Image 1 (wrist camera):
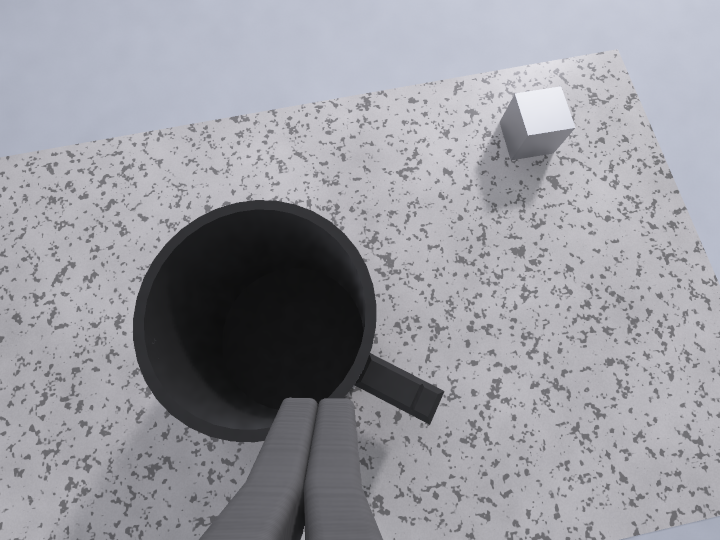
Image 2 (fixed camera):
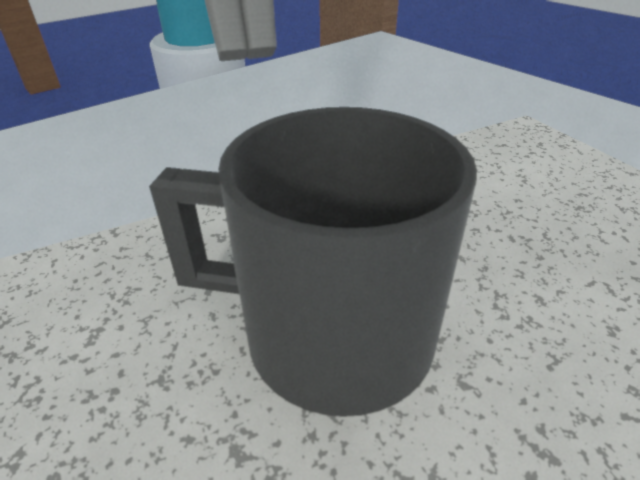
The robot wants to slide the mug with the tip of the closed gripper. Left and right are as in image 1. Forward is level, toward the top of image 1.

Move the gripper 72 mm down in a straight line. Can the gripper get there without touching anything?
No.
